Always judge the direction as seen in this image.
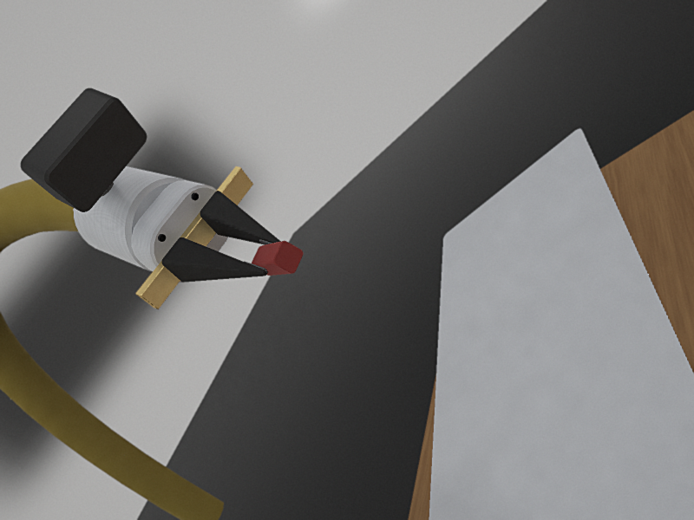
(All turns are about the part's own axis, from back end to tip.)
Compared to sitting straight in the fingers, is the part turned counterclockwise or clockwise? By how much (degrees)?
counterclockwise, 10°

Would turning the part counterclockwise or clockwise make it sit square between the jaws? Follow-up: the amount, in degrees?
clockwise, 10°
